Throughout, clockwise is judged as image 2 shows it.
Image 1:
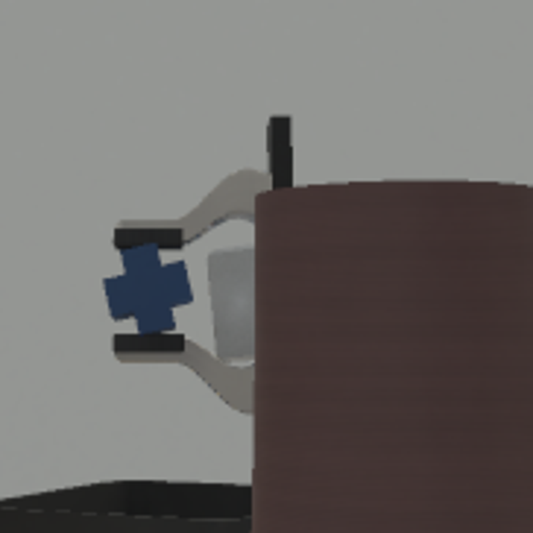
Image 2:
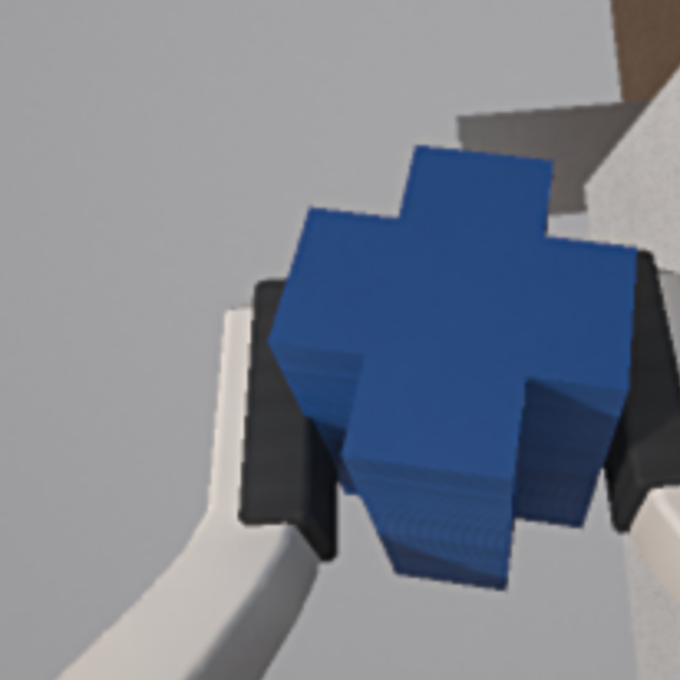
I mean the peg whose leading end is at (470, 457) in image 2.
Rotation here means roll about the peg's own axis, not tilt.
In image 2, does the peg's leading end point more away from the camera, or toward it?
Away

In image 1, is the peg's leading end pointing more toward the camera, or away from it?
Toward

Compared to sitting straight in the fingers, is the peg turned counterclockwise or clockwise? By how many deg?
Clockwise, 13°
